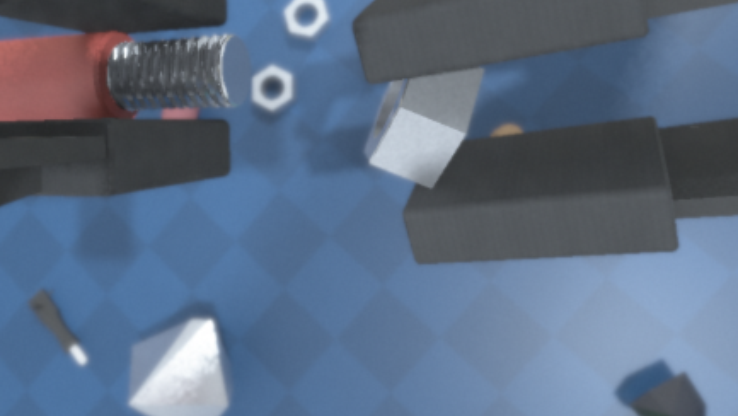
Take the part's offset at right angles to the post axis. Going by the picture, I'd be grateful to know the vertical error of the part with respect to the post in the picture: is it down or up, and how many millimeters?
Down, 6 mm
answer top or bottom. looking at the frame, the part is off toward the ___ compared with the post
bottom
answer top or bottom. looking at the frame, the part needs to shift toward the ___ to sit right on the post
top
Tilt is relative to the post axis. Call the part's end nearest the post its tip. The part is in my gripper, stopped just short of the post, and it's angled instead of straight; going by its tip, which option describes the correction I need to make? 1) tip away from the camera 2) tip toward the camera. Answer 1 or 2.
1
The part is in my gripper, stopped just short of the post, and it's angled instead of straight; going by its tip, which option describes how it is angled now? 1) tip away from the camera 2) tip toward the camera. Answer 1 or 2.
2
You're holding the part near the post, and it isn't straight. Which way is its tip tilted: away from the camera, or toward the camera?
toward
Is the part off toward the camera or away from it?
away
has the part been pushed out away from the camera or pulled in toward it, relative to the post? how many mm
pushed out away from the camera, 7 mm
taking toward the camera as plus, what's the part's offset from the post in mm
-7 mm
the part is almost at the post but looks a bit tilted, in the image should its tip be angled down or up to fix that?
its tip should be angled down.
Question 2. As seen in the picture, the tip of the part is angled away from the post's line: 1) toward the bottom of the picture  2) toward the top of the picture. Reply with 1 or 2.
2
